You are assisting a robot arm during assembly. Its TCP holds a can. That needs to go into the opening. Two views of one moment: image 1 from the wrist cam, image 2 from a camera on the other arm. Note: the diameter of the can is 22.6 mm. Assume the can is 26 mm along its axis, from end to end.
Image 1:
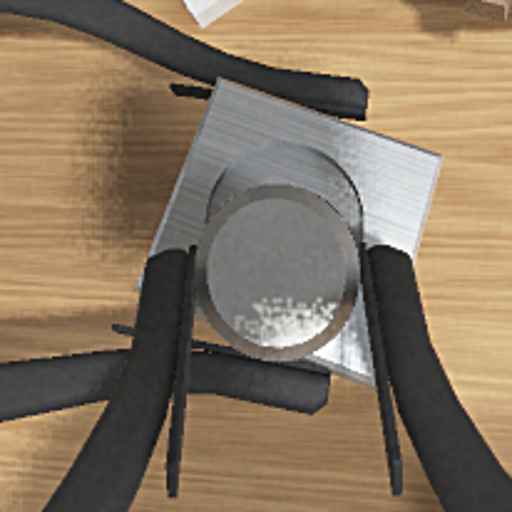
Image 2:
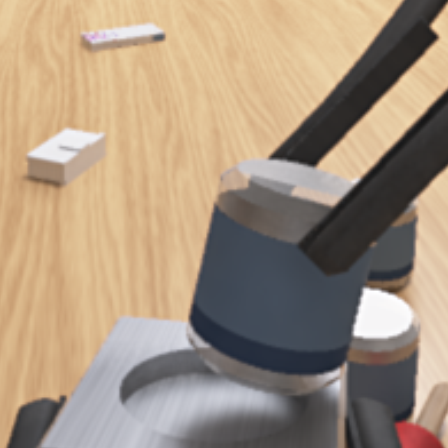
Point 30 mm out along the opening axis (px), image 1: (283, 183)
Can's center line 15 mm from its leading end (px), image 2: (285, 259)
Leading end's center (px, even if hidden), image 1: (284, 260)

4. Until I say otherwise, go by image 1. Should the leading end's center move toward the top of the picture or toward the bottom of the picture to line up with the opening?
Up

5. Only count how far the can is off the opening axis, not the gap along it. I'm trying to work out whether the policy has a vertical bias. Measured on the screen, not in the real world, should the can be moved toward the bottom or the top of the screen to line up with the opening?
Top
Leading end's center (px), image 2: (261, 359)

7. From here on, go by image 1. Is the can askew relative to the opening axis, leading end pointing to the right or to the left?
Right
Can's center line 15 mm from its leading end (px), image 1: (280, 266)
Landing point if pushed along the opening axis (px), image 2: (260, 386)
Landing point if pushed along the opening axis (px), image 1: (284, 263)
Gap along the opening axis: 4.1 mm
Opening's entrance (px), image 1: (284, 221)
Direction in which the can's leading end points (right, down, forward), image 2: [-0.21, 0.97, 0.12]
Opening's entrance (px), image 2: (214, 389)

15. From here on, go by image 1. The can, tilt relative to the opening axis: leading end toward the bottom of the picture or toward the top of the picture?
Up

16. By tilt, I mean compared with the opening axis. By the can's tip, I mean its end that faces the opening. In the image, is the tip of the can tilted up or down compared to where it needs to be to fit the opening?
up

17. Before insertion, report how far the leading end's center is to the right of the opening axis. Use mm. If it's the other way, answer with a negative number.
-0.1
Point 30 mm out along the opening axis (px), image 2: (219, 181)
